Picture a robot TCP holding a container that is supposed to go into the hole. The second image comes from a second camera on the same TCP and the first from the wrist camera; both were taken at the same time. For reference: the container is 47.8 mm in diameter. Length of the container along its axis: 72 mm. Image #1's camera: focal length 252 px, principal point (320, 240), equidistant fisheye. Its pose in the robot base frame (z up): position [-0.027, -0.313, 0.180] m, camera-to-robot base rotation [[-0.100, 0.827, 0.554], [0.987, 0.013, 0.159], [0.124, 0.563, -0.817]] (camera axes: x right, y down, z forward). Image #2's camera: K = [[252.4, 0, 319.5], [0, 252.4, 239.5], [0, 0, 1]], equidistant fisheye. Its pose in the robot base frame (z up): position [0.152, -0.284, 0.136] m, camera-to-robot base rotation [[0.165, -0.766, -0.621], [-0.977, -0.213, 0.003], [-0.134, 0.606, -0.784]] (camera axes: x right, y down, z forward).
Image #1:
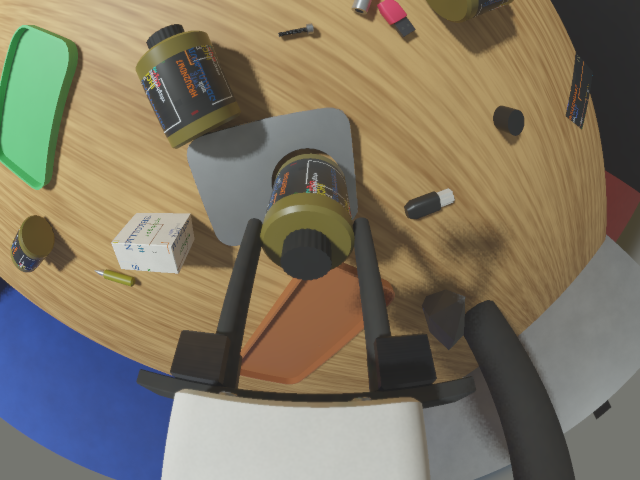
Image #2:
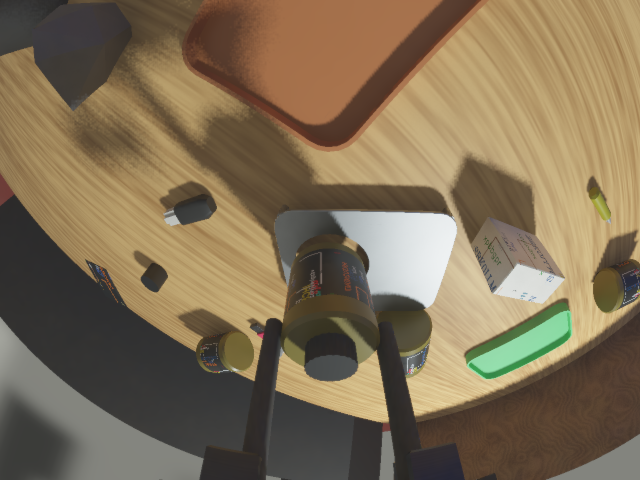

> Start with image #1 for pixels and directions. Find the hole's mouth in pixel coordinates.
(306, 182)
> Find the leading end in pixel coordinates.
(310, 184)
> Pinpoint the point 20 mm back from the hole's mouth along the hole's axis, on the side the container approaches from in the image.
(309, 193)
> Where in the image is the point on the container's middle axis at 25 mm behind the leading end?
(309, 205)
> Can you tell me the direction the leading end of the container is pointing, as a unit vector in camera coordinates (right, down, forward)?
[0.00, -0.68, 0.73]
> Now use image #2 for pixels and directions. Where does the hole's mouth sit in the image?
(331, 264)
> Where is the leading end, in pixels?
(327, 272)
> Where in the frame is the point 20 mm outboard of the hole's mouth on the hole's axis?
(328, 286)
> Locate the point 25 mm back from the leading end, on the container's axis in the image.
(328, 298)
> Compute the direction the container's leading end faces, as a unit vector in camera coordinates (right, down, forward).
[0.00, -0.50, 0.87]
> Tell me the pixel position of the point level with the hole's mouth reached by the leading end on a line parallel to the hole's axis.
(328, 265)
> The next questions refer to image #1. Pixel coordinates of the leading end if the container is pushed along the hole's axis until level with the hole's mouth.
(309, 180)
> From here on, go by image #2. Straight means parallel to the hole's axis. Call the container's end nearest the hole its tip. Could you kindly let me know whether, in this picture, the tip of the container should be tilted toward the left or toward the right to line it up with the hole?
The tip should be tilted toward the right.
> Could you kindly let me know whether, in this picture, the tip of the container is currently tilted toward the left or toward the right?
The tip is tilted toward the left.
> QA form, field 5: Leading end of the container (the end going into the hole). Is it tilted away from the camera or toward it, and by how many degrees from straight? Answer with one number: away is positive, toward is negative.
9°
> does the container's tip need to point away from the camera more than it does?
no
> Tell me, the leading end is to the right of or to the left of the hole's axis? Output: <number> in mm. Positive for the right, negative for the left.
-2.1
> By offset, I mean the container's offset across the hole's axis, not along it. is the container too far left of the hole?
yes
